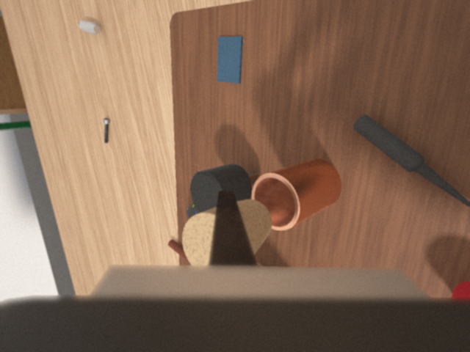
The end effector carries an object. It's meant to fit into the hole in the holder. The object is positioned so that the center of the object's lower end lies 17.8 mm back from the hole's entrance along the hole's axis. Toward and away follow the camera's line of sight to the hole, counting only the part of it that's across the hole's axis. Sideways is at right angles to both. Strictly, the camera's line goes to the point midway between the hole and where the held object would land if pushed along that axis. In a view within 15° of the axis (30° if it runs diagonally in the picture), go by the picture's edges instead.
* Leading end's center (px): x=252, y=220
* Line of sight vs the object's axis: 33°

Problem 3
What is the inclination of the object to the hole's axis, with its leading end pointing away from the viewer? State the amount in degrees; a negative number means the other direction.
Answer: 14

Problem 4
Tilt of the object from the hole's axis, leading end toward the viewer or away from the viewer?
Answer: Away
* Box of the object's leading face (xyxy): [233, 199, 272, 240]

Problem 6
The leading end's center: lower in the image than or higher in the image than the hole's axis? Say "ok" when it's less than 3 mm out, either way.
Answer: Lower

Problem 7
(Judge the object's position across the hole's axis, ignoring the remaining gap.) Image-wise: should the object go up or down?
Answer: Up
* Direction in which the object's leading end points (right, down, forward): [0.49, -0.19, 0.85]
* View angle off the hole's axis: 42°

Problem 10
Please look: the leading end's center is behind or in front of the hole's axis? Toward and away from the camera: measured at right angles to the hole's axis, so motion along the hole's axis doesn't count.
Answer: Behind

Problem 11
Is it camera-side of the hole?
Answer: No.
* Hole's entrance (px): x=273, y=202
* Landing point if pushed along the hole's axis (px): x=273, y=210
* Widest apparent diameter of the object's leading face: 44 px
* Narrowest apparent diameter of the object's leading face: 36 px
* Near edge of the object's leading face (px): x=269, y=212
